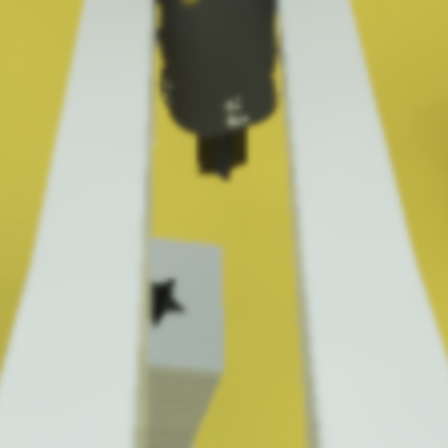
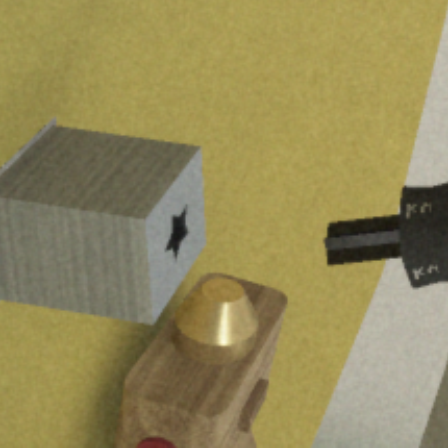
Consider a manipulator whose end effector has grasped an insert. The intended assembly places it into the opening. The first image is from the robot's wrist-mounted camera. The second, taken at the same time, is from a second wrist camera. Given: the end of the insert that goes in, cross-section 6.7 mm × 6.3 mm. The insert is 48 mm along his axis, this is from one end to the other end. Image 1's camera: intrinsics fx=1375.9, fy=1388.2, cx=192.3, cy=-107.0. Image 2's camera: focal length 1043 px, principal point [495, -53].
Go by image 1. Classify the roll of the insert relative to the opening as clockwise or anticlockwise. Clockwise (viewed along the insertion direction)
anticlockwise
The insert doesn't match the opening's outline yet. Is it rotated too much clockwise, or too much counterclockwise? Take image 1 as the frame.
It's rotated too much counterclockwise.
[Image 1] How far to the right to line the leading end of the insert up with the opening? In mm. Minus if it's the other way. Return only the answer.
-2
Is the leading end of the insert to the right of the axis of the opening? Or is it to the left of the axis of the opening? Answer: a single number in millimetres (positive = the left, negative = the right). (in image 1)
-2
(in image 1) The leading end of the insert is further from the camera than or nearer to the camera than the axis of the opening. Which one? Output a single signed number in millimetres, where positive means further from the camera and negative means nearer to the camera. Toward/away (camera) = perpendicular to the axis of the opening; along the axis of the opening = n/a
8
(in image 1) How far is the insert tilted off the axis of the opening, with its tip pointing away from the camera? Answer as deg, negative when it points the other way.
-3
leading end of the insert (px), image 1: [220, 164]
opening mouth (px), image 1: [156, 298]
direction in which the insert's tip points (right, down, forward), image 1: [0.03, 0.81, 0.59]
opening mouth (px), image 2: [177, 232]
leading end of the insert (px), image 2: [329, 246]
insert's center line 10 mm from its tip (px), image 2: [393, 238]
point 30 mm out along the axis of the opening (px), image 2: [377, 263]
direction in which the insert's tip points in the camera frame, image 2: [-0.99, 0.14, 0.09]
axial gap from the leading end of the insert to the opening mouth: 21 mm
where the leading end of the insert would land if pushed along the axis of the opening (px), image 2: [199, 226]
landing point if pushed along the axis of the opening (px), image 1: [188, 255]
